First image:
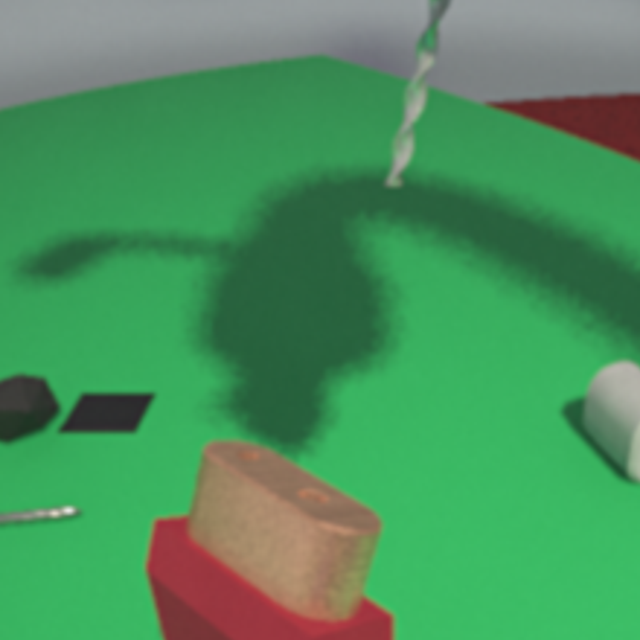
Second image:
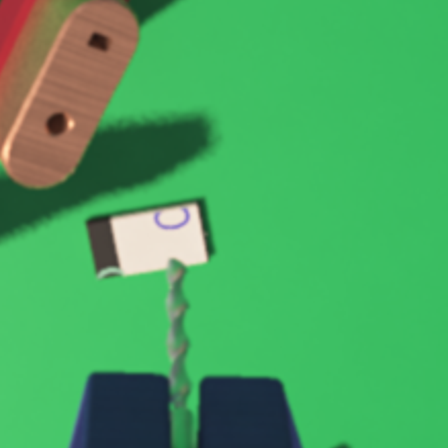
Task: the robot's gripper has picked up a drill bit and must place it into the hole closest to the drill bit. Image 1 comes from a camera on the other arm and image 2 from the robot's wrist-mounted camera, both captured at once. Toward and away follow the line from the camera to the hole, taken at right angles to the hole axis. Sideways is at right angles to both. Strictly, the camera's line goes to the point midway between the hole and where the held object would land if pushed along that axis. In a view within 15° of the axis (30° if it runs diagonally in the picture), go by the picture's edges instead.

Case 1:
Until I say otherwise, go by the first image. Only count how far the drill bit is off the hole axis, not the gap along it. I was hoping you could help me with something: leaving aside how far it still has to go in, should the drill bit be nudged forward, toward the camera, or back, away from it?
forward

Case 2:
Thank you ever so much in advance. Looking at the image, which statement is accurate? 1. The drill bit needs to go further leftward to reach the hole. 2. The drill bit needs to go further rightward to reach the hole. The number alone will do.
2

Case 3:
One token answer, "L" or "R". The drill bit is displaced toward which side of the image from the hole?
L

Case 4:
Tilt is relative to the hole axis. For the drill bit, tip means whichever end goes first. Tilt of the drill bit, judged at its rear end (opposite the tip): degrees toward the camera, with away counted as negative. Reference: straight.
22°

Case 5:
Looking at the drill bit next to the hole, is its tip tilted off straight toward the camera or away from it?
Its tip is tilted off away from the camera.

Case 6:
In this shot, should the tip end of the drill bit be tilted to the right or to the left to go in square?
It should be tilted to the left.
